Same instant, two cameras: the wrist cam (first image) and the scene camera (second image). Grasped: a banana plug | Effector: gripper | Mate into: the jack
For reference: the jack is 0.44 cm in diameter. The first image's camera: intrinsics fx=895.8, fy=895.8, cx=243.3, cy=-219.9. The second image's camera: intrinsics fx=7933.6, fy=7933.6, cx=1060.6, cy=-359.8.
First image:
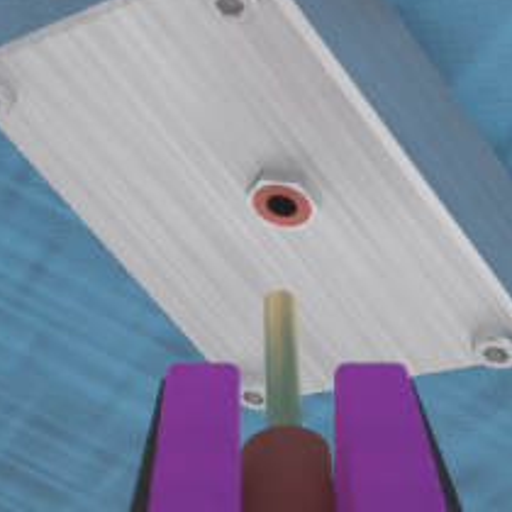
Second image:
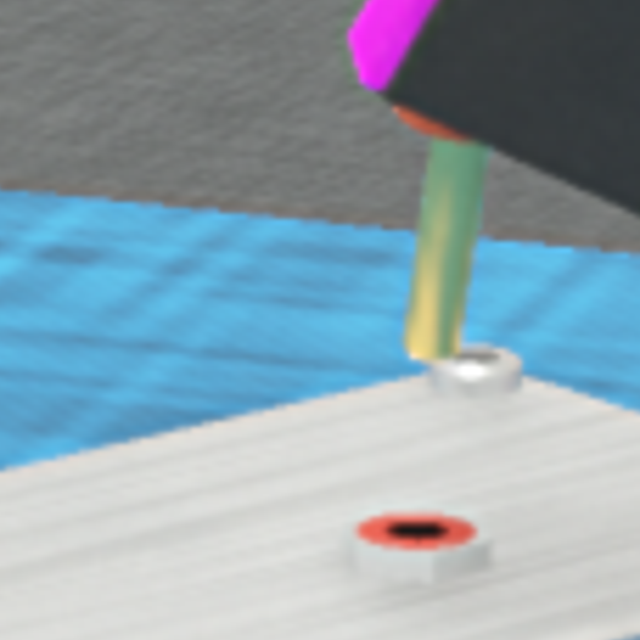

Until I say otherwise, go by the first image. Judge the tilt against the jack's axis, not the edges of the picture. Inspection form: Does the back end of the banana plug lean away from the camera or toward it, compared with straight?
The back end leans 5.6° toward the camera.
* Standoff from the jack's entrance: 13.0 mm
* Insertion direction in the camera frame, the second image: [-0.04, 0.98, 0.18]
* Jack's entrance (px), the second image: [416, 531]
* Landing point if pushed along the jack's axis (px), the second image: [424, 540]
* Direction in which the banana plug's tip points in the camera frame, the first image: [0.00, -0.38, 0.93]
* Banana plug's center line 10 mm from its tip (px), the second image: [449, 220]
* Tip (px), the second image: [429, 353]
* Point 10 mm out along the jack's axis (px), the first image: [268, 273]
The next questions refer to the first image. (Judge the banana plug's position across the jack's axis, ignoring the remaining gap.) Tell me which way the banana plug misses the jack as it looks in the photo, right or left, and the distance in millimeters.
Right, 1.9 millimeters
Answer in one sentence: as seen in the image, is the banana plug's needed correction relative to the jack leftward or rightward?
Its needed correction is leftward.
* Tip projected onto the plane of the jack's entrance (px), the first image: [296, 207]
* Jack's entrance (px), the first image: [281, 205]
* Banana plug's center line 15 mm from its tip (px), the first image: [284, 424]
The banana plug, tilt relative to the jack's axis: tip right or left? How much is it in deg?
11.5° left
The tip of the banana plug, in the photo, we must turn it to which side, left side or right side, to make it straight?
right
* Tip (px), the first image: [279, 297]
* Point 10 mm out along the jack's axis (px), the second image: [420, 388]
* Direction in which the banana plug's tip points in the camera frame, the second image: [-0.16, 0.92, 0.36]
